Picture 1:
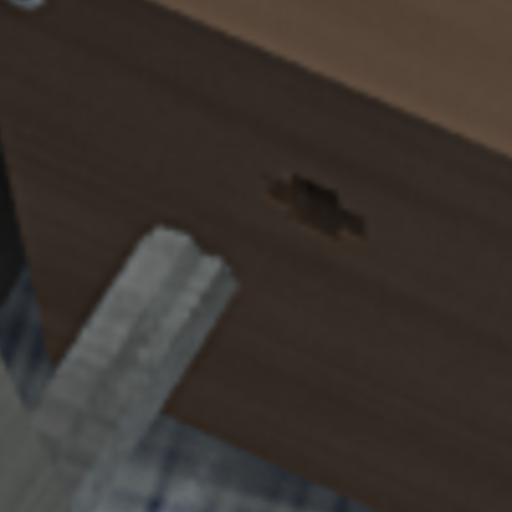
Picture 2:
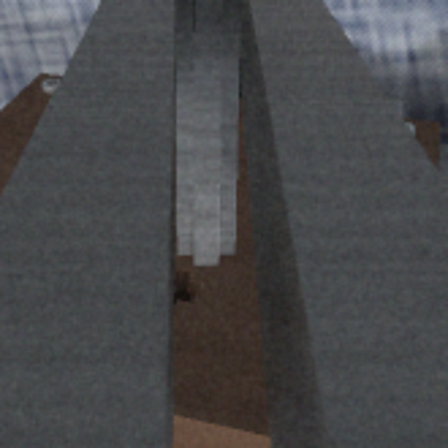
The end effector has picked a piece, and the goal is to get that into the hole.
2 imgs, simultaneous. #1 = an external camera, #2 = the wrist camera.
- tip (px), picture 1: (195, 255)
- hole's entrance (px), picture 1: (313, 208)
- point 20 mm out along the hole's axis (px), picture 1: (195, 420)
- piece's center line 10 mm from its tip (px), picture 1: (128, 358)
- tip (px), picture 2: (205, 250)
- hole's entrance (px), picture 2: (169, 286)
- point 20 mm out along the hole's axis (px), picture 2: (160, 163)
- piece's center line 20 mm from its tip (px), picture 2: (207, 120)
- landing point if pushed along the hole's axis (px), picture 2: (208, 298)
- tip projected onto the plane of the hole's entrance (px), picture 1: (242, 172)
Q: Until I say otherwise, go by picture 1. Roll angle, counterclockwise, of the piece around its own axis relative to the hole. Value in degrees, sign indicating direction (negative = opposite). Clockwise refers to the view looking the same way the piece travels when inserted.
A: +21
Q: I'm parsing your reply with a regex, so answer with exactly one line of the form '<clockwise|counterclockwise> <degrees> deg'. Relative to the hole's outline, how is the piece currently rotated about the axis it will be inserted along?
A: counterclockwise 21 deg
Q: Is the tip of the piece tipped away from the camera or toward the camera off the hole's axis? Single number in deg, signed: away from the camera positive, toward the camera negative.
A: -1
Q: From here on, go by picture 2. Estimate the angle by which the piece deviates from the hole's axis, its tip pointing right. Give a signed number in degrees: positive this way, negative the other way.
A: -3
